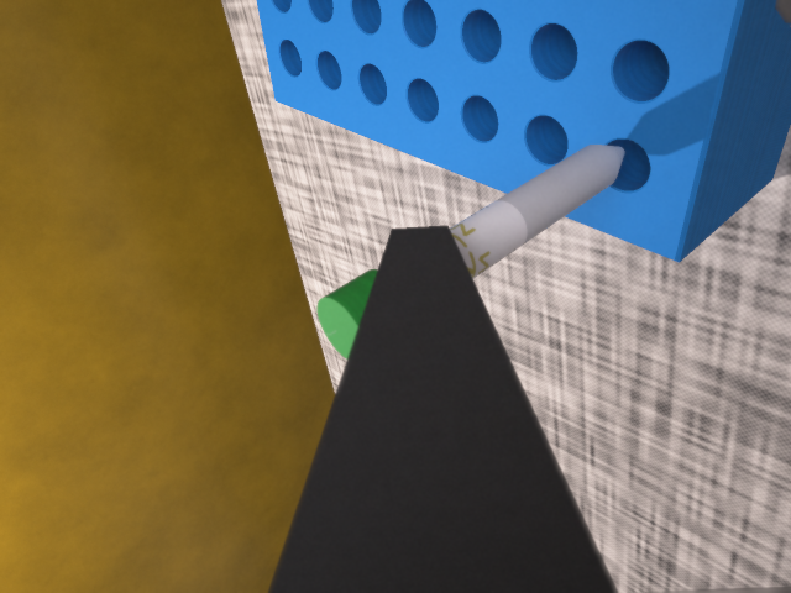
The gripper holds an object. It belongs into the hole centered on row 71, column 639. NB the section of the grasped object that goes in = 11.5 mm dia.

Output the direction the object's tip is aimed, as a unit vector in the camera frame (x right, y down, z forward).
[0.72, -0.46, 0.52]

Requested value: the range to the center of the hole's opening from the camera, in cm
17.1 cm

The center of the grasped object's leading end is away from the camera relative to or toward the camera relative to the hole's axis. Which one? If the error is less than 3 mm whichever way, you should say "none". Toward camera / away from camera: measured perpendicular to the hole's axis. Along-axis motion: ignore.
Away

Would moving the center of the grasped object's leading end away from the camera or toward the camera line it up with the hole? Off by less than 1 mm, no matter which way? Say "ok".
Toward

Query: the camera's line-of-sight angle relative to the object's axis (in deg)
37°

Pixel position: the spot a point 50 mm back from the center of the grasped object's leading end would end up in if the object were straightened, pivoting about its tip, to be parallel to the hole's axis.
(495, 231)

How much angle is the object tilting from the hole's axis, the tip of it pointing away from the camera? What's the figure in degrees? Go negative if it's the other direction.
0

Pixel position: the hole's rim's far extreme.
(616, 86)

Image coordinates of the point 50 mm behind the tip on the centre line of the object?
(495, 231)

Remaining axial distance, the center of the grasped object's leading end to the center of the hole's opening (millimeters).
1.1 mm

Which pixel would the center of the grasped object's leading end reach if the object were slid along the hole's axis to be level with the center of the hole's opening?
(622, 150)

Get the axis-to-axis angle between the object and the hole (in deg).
0°

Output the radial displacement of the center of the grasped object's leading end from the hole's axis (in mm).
20.8 mm
